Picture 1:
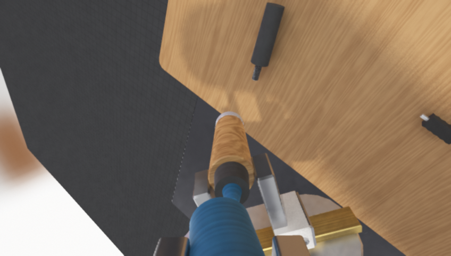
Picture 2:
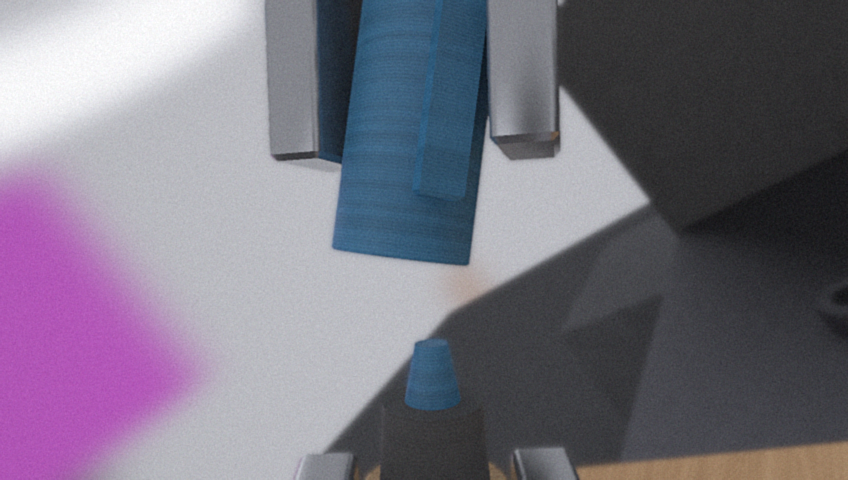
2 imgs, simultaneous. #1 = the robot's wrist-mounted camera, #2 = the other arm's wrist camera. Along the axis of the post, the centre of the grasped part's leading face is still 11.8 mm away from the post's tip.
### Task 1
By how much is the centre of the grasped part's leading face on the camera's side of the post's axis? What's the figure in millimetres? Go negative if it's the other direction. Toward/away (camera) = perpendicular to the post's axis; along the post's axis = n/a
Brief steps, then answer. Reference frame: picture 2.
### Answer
Picture 2: leading end at [400, 257], post at [431, 342]
Picture 1: leading end at [220, 224], post at [232, 203]
Let g be the gap along the axis, d the offset away from picture 2's camera, and s the offset to the right in picture 2
s ≈ -3.9 mm
In picture 2 it looks 11.8 mm out along the axis: 0.97 g + 0.25 d + 0.01 s = 11.8
In picture 1 it looks 6.3 mm out along the axis: 0.56 g - 0.79 d - 0.24 s = 6.3
Solving: g = 11.8 mm, d = 1.6 mm
Answer: -1.6

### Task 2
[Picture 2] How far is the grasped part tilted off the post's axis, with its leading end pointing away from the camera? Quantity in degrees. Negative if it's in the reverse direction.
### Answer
-3

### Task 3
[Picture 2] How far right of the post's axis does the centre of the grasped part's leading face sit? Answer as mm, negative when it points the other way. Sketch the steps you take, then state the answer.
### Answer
Leading end at [400, 257], post at [431, 342]
Gap along the axis ≈ 11.8 mm
Pushed straight on, it lands at [403, 340]
Its miss has a component of 27.8 px left
Scale that way ≈ 7.18 px/mm
Offset = 27.8 / 7.18 = 3.9 mm
Answer: -3.9

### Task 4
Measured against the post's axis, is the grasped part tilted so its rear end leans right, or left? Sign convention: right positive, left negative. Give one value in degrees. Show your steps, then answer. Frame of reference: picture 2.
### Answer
Leading end at [400, 257]
30 mm back along its center line: [427, 46]
If it were straight, that would be at [394, 40]
The difference has a component of 33.1 px right
At about 7.16 px/mm, that's 33.1 / 7.16 = 4.6 mm
Its rear end leans asin(4.6 / 30) = 9° that way, so its leading end points left
Answer: 9

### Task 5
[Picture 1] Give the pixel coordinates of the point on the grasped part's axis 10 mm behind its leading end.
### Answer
[223, 245]

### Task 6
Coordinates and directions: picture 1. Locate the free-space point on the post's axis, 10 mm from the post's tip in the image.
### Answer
[233, 221]

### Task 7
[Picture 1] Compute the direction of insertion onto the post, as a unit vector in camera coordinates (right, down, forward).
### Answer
[0.01, -0.29, 0.96]

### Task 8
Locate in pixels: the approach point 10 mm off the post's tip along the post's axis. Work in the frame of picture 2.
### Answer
[429, 270]

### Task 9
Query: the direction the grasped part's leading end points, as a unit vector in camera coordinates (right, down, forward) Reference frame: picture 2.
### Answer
[-0.13, 0.99, -0.02]

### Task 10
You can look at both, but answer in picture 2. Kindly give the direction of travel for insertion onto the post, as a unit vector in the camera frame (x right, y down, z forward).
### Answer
[0.03, 1.00, 0.03]

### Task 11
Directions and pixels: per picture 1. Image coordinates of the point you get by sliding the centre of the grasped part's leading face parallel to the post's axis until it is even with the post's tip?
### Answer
[220, 203]
